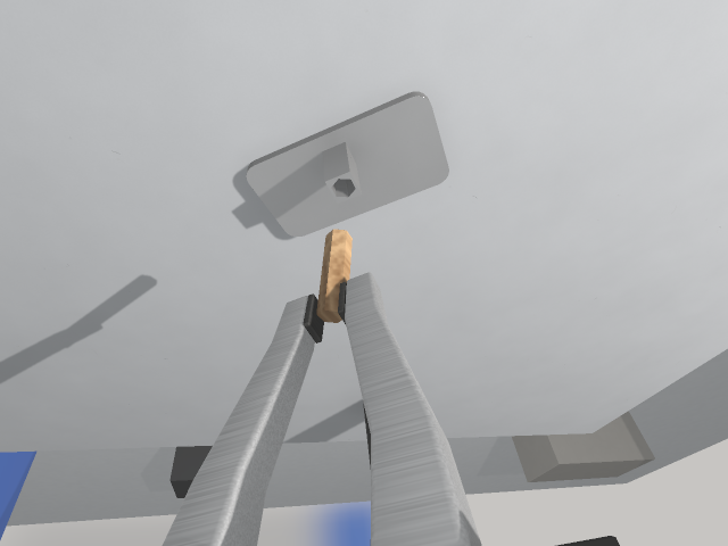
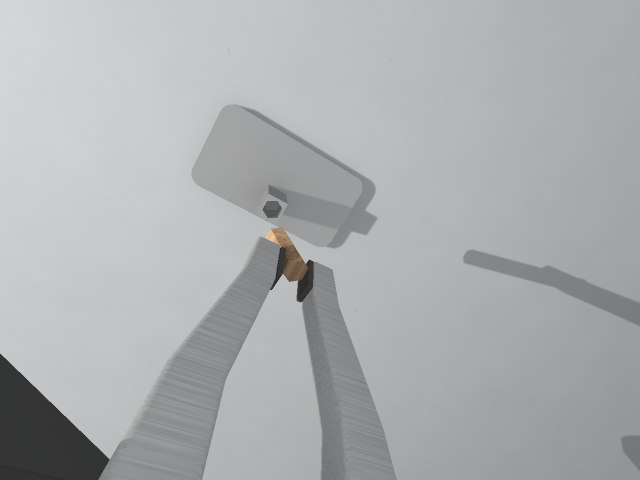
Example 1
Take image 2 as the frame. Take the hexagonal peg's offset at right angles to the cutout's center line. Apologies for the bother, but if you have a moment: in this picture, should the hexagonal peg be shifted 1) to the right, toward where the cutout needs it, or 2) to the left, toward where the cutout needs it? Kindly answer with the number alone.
2
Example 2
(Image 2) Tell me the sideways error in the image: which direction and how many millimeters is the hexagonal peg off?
Right, 1.4 mm
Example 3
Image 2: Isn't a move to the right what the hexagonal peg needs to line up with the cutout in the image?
No
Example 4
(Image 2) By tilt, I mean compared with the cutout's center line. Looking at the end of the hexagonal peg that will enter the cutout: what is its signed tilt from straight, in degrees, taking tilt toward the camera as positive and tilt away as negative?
3°
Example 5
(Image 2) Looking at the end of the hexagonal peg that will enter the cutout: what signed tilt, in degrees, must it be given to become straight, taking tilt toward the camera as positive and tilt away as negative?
-3°
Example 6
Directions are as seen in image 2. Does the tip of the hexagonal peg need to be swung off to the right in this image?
Yes.
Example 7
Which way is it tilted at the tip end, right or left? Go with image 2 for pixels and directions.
left
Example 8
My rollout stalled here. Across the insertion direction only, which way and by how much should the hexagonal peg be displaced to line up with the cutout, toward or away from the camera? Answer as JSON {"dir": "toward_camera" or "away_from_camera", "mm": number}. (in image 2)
{"dir": "toward_camera", "mm": 4.5}
